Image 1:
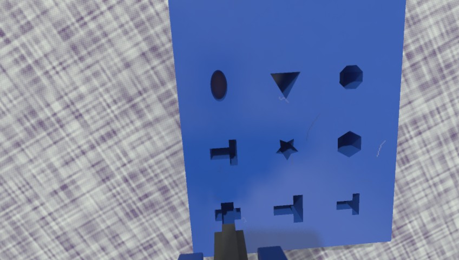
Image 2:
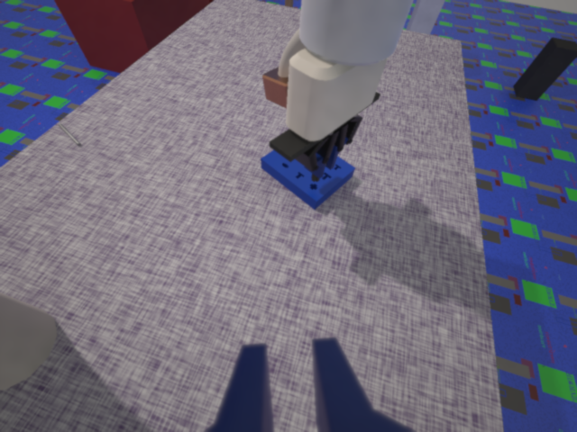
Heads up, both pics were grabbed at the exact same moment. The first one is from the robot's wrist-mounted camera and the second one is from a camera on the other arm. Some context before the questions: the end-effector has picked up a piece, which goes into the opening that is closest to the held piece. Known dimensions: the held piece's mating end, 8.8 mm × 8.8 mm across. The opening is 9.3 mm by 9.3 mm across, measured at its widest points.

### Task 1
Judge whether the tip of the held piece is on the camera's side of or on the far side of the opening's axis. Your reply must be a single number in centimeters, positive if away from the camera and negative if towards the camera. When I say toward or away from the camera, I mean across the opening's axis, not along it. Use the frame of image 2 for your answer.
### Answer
0.0
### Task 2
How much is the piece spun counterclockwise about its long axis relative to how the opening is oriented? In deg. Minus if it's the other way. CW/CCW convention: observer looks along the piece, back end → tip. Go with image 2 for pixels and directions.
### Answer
0
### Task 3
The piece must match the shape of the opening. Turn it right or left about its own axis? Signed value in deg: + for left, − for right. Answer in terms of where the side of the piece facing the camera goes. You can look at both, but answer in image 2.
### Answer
0
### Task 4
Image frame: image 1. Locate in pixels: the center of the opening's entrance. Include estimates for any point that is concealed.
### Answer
(227, 214)
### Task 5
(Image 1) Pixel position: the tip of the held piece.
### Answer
(229, 236)
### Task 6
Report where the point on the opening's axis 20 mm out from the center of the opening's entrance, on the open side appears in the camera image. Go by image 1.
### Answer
(230, 250)
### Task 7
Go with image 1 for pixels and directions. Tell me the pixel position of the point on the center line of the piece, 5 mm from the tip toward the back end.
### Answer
(229, 246)
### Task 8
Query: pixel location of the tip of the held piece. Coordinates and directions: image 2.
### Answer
(315, 179)
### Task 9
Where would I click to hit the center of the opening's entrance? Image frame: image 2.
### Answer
(313, 186)
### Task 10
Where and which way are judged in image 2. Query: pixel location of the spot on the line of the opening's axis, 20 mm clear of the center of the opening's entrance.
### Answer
(316, 174)
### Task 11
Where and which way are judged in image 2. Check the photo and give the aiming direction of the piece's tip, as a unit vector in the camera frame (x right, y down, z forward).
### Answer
[-0.06, 0.55, 0.83]
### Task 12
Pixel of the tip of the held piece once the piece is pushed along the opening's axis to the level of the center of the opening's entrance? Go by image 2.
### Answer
(313, 186)
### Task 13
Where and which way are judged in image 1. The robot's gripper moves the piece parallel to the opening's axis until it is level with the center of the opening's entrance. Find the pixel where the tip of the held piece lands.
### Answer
(227, 214)
